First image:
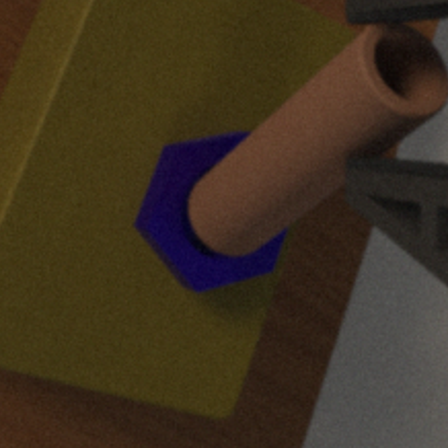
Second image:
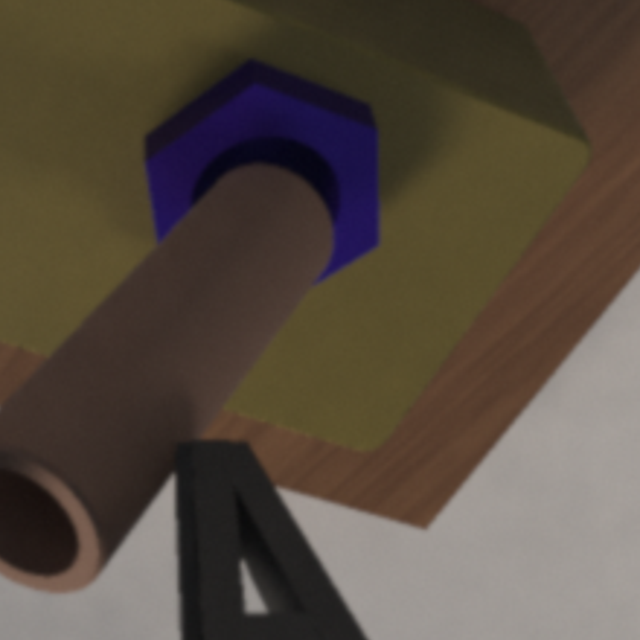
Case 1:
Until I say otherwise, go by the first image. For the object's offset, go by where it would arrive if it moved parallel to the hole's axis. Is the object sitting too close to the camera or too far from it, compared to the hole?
Too close
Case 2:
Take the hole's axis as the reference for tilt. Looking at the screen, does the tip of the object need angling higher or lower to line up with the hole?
Higher
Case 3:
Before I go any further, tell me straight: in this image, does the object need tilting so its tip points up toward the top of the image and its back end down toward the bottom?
Yes
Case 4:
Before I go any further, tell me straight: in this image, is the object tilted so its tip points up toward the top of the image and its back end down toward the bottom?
No
